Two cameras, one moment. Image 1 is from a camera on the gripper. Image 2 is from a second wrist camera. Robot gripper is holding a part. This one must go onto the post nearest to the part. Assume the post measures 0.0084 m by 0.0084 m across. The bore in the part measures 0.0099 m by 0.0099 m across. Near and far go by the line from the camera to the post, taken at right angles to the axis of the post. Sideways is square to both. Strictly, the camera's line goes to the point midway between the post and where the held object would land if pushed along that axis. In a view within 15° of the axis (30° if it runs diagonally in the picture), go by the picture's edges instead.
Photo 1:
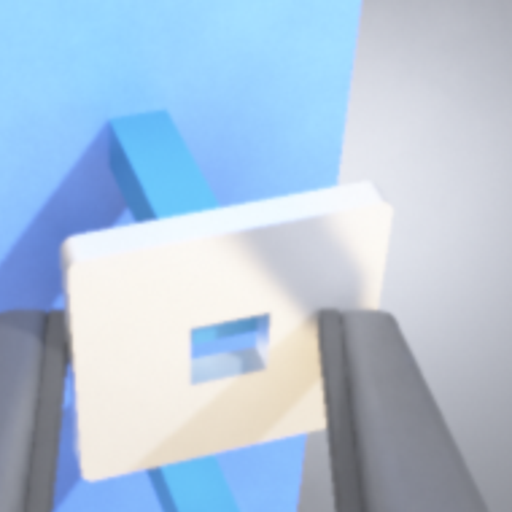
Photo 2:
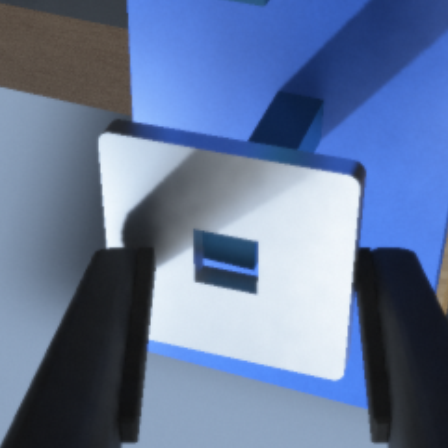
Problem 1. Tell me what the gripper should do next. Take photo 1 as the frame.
Move the part 0.15 cm right. Then push it straight on.
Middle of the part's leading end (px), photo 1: [218, 325]
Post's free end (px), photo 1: [226, 313]
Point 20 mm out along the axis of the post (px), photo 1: [286, 430]
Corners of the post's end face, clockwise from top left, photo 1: [194, 293], [261, 280], [256, 331], [192, 344]
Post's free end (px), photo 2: [228, 243]
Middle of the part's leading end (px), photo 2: [234, 245]
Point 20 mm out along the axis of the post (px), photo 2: [179, 330]
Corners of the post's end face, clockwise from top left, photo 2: [202, 215], [255, 227], [254, 270], [202, 258]
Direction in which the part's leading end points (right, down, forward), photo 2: [0.29, -0.57, 0.77]
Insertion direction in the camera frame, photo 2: [0.31, -0.59, 0.75]
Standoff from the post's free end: 0.11 cm
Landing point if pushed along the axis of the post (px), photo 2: [236, 241]
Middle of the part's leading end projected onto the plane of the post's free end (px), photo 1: [216, 319]

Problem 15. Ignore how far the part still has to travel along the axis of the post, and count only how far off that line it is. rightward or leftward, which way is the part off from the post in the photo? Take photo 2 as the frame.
rightward

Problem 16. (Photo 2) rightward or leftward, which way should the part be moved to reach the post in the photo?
leftward
